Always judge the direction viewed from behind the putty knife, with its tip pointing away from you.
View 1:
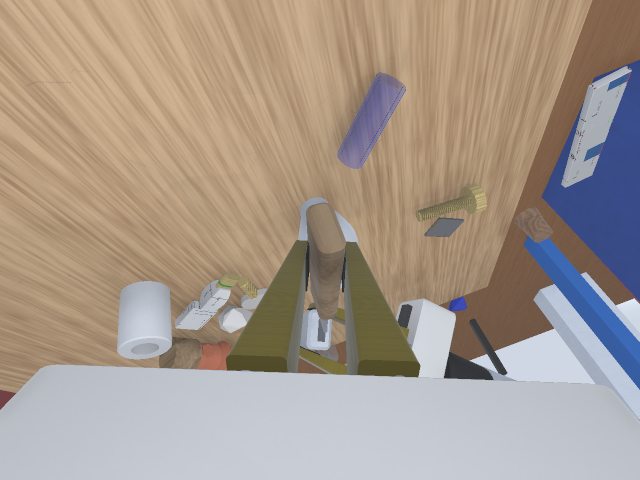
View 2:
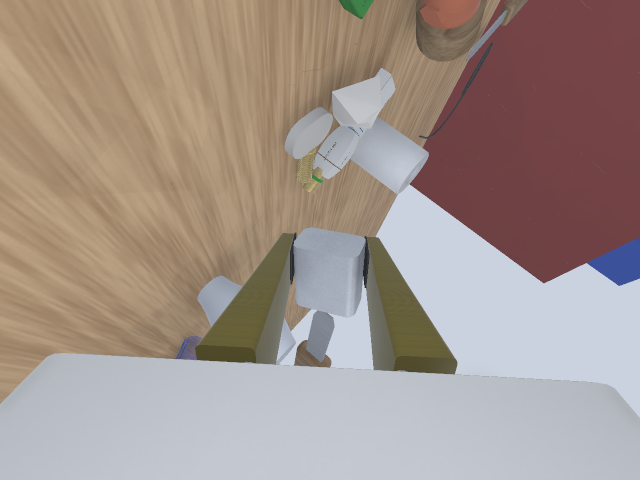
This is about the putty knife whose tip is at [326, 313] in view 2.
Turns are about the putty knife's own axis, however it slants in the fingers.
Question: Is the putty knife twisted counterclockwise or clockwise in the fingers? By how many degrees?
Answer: 19° counterclockwise
